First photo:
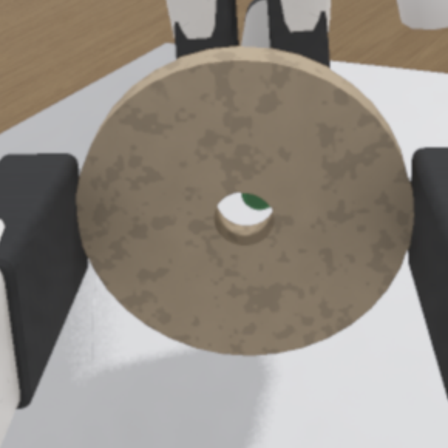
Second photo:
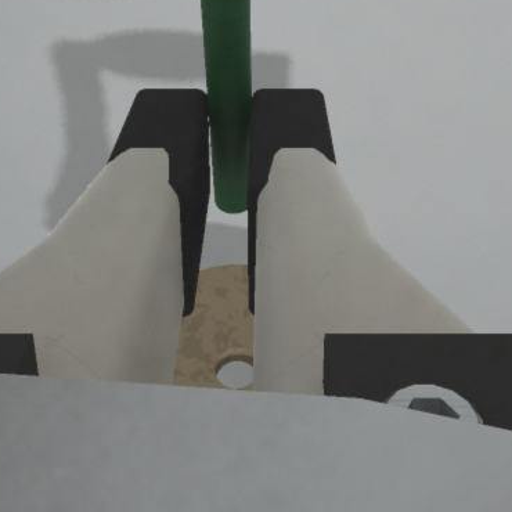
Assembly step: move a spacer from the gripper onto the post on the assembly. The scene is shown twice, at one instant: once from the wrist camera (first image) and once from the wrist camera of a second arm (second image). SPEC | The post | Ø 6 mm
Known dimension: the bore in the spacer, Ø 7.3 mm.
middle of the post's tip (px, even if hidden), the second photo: (234,202)
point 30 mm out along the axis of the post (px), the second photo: (238,309)
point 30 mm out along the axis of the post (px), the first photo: (253,296)
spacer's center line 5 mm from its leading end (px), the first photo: (244,219)
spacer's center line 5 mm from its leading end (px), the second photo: (237,380)
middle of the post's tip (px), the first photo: (259,196)

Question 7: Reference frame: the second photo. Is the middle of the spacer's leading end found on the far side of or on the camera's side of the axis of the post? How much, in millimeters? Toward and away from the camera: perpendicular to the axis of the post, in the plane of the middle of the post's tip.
12.6 mm to the camera's side
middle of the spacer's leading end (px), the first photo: (245,199)
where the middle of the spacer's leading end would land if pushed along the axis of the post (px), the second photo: (231,270)
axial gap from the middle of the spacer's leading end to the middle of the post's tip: 27.6 mm

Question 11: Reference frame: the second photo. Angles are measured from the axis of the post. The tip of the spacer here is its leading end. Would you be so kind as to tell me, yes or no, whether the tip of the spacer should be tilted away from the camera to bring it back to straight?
Yes

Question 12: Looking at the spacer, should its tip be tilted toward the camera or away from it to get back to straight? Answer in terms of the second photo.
away
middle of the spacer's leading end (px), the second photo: (236,367)
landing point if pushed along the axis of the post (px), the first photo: (252,122)

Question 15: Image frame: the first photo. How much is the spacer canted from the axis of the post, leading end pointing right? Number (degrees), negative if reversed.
0
